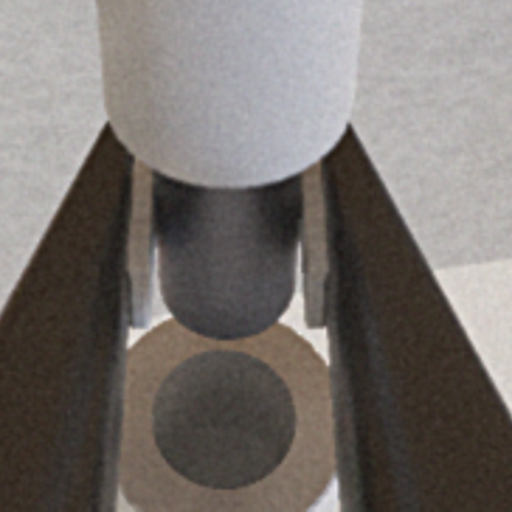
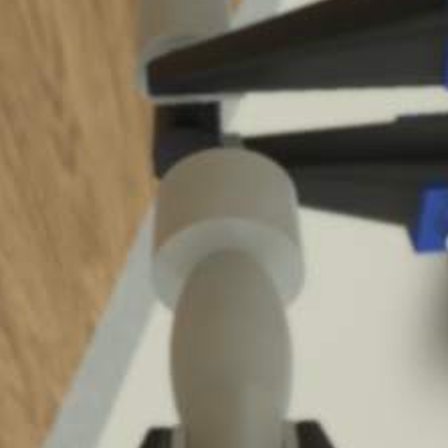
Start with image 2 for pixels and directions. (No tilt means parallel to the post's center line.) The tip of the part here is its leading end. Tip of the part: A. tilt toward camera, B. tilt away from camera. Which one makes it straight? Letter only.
A

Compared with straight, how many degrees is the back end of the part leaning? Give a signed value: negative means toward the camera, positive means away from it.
-2°

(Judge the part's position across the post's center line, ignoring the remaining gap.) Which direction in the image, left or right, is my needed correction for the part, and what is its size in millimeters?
Left, 6.1 mm
